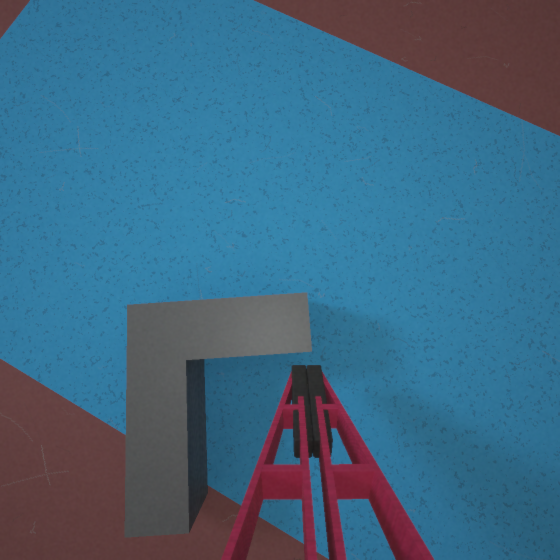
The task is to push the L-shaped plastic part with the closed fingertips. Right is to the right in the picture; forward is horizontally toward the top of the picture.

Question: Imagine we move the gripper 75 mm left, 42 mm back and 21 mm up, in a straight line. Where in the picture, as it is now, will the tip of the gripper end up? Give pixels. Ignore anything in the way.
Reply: (121, 489)

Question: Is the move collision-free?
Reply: Yes.

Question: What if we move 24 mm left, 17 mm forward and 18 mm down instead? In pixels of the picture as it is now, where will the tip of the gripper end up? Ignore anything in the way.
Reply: (258, 336)

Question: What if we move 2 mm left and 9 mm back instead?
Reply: (301, 393)

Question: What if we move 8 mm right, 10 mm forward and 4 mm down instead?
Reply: (321, 350)
